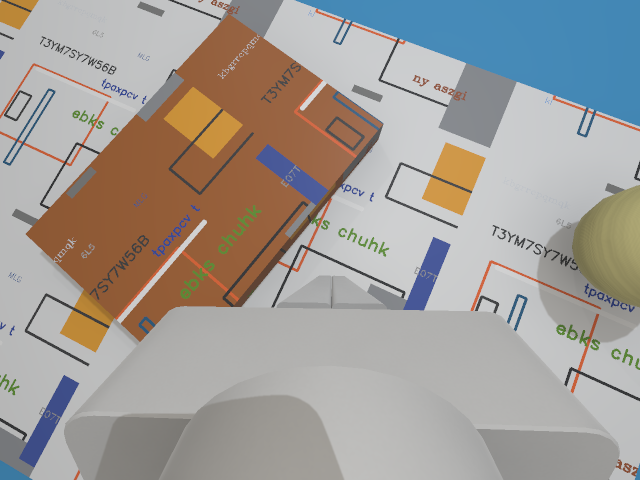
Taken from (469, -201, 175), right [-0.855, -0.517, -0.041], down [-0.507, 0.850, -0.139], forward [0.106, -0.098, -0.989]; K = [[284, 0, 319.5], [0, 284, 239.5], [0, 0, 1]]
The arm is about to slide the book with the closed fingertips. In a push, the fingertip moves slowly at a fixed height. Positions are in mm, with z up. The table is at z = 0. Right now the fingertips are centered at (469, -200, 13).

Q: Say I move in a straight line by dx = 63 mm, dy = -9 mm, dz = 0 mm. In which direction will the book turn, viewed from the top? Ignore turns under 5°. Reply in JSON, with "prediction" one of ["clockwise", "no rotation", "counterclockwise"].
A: {"prediction": "no rotation"}
